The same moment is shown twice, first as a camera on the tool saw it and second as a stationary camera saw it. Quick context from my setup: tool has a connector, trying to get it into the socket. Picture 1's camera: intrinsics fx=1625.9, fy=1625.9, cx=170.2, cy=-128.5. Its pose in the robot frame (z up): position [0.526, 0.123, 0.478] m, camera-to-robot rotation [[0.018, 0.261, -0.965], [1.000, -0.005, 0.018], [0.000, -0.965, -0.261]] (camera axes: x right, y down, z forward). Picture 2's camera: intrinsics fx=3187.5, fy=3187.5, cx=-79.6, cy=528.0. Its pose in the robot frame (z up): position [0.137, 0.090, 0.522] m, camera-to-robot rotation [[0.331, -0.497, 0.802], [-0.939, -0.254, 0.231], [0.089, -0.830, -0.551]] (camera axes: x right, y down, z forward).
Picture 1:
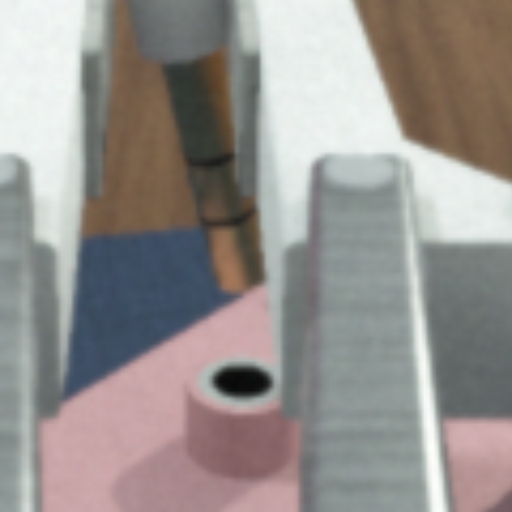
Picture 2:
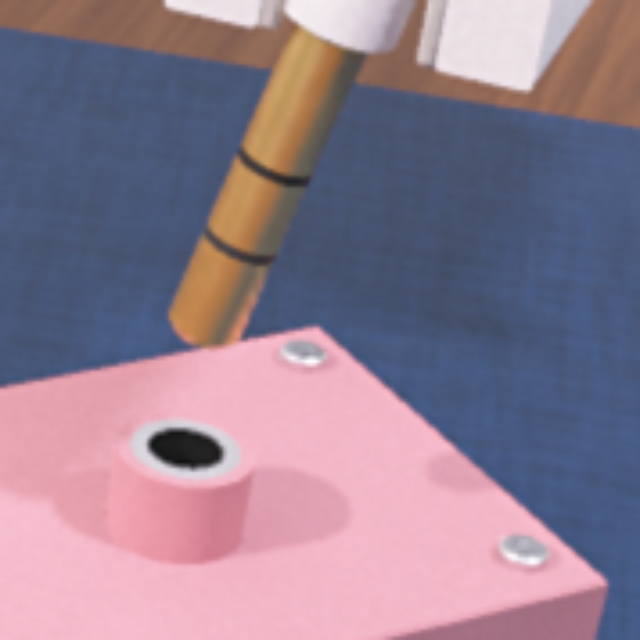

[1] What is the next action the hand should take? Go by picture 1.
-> Tilt the connector's tail end 12° right and 7° away from the camera, pivoting on its lower end. Move the connector 1 mm towards the camera. Then guide it straight in.
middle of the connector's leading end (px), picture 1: [244, 280]
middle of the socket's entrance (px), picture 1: [242, 381]
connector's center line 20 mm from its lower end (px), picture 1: [206, 122]
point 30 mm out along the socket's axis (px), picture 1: [245, 128]
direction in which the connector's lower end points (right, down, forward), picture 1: [0.22, 0.91, 0.36]
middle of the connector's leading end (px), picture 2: [199, 335]
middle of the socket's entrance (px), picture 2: [185, 449]
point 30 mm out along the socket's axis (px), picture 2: [235, 137]
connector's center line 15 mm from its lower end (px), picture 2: [267, 182]
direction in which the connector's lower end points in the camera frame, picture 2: [-0.32, 0.80, 0.50]
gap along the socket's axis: 12 mm
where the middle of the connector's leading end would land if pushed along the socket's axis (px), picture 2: [180, 453]
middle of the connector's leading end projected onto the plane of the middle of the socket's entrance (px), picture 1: [243, 376]
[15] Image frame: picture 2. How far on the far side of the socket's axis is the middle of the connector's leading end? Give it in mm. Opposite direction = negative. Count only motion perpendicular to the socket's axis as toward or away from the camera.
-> -1
